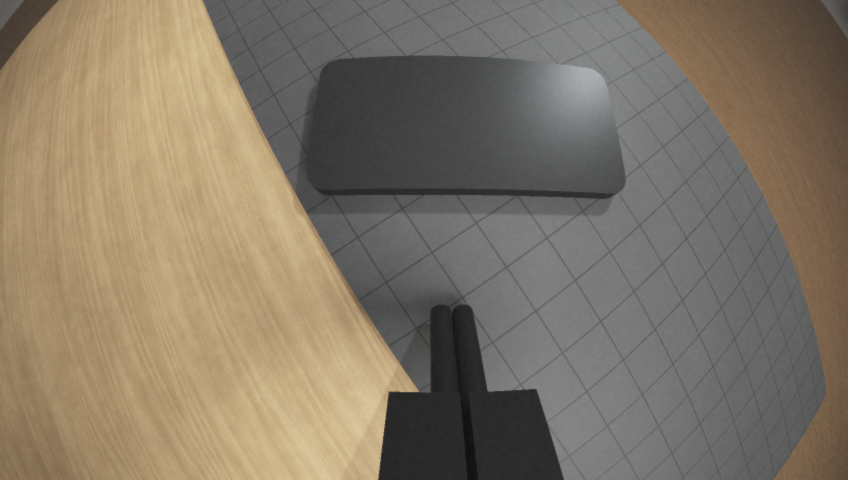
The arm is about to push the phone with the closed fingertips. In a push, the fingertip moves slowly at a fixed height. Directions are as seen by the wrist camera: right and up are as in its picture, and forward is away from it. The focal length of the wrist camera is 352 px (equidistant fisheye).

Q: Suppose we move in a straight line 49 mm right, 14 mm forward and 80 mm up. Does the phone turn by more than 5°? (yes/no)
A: yes

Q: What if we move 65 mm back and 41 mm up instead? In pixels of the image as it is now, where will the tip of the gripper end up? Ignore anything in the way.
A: (475, 191)
